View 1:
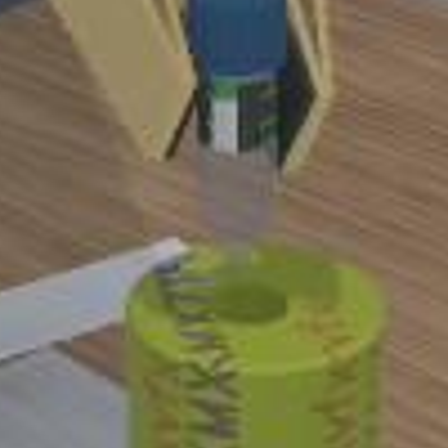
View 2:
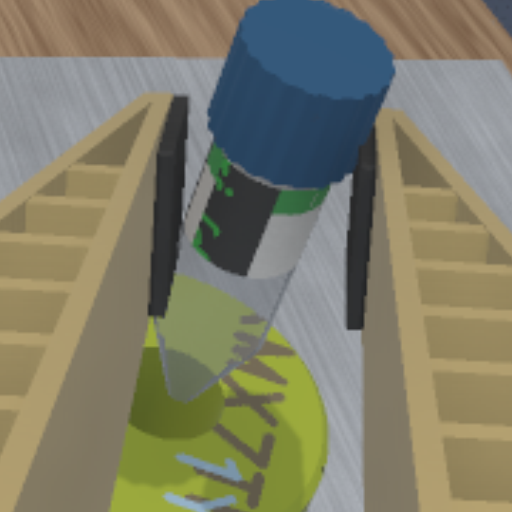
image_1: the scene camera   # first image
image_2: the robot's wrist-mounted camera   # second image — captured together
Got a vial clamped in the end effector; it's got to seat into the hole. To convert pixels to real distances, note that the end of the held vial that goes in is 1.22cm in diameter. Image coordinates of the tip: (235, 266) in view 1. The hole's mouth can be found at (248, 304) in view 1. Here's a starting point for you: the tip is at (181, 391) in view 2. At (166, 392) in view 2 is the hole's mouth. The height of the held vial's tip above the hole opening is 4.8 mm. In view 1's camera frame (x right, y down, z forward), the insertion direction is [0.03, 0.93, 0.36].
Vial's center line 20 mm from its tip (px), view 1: (235, 153)
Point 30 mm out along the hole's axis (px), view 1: (249, 133)
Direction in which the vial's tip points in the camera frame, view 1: [0.03, 0.93, 0.36]
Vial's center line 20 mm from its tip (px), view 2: (234, 256)
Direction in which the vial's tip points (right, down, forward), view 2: [-0.33, 0.79, 0.51]
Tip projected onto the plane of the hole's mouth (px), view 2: (169, 421)
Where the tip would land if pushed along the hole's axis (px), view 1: (235, 293)

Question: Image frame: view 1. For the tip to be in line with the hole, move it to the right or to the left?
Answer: Right

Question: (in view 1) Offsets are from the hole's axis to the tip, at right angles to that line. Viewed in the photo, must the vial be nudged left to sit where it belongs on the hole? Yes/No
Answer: No

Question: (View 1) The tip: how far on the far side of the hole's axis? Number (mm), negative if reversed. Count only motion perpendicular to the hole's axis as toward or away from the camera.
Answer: 3.5
